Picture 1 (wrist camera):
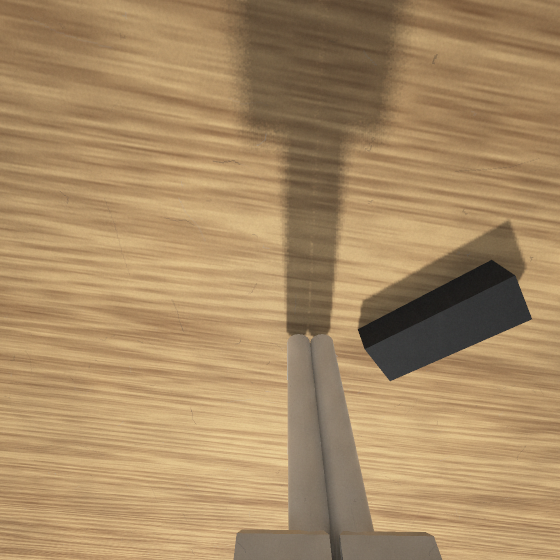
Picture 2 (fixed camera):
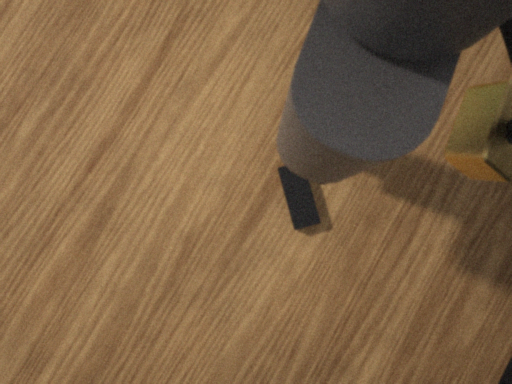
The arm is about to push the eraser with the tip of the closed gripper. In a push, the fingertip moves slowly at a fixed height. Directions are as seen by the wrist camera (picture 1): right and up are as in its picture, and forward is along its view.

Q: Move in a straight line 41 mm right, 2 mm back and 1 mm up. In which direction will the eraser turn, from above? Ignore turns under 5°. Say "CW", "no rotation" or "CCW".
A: CCW
